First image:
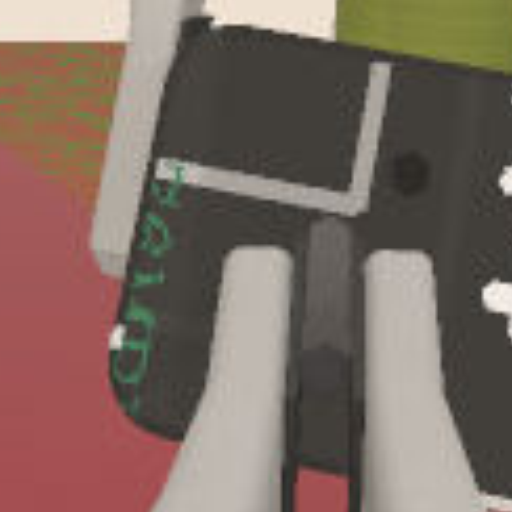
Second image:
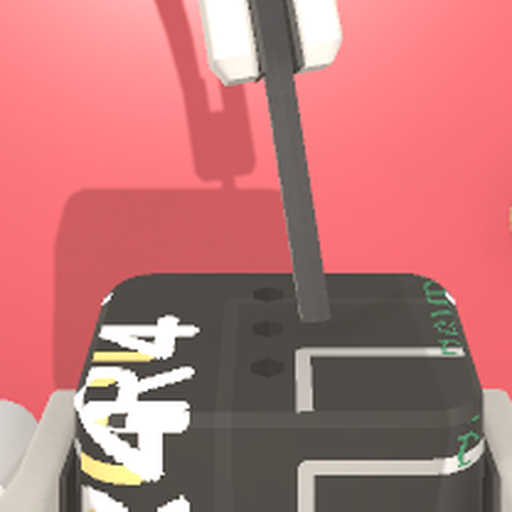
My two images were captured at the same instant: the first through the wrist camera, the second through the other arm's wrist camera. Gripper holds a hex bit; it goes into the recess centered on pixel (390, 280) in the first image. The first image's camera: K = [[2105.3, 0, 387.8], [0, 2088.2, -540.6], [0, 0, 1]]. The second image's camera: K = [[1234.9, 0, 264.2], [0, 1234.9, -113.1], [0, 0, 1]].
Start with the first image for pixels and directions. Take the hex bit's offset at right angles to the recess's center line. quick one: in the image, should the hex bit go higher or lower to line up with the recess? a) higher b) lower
b
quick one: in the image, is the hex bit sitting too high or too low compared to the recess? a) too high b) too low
a
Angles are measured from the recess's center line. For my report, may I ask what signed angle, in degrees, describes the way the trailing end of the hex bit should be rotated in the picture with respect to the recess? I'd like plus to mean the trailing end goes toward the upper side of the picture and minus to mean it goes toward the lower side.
+10°
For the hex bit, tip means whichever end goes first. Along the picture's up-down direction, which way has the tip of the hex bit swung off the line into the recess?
Upward
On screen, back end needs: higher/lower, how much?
Higher, 10°
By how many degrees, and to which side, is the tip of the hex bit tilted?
7° to the left
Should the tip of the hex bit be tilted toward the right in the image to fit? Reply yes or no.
yes
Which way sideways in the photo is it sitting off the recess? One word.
left
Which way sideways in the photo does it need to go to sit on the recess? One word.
right
